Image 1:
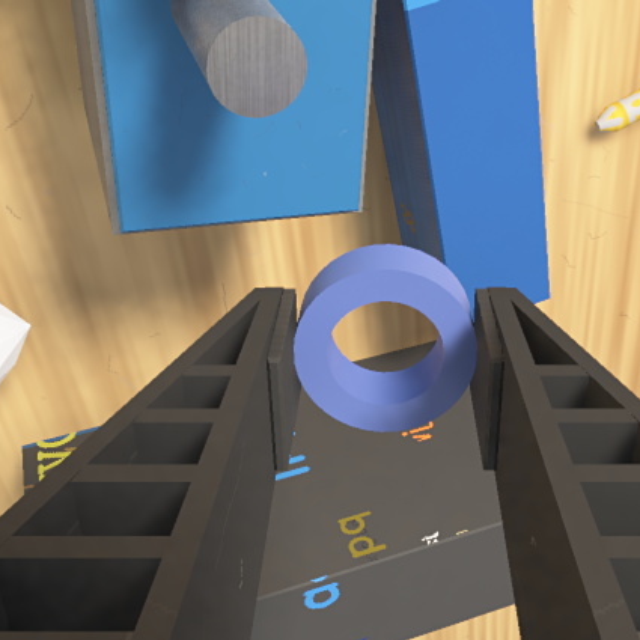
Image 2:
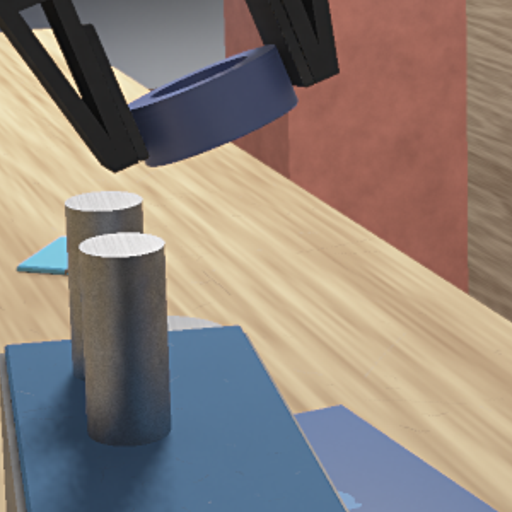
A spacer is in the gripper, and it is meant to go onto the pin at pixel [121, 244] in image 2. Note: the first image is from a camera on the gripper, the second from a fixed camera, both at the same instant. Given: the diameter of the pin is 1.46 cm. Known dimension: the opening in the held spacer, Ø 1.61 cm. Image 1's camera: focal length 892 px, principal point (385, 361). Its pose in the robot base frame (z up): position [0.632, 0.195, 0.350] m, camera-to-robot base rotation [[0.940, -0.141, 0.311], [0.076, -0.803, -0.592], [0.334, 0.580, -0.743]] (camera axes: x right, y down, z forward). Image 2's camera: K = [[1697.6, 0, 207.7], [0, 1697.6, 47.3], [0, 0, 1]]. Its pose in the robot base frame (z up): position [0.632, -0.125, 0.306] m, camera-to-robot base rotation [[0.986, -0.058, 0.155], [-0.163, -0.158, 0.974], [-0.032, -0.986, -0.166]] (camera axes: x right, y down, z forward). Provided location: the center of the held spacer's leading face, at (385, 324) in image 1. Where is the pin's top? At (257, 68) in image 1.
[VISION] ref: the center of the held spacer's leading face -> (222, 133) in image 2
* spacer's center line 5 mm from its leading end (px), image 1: (385, 340)
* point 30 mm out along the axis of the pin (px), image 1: (315, 154)
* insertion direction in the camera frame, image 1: [-0.33, -0.58, 0.74]
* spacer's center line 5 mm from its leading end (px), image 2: (209, 103)
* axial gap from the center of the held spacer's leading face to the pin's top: 24.6 mm
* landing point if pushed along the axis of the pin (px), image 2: (227, 290)
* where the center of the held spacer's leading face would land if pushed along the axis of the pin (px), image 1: (336, 243)

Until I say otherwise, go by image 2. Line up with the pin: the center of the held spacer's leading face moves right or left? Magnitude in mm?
16.8 mm left

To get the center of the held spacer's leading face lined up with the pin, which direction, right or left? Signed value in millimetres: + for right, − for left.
-16.8

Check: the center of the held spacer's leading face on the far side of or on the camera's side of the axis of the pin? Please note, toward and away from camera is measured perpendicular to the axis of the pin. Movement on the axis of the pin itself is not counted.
camera's side

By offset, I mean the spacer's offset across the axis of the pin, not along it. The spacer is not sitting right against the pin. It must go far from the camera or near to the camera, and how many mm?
Far from the camera, by 27.7 mm.

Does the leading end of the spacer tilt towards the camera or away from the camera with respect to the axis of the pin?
towards

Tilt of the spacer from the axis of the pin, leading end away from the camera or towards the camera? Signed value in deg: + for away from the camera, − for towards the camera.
-6

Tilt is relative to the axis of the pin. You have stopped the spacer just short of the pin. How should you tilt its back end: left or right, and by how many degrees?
Right, 21°

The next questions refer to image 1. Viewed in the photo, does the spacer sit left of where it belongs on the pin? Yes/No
No

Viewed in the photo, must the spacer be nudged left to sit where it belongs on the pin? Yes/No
Yes
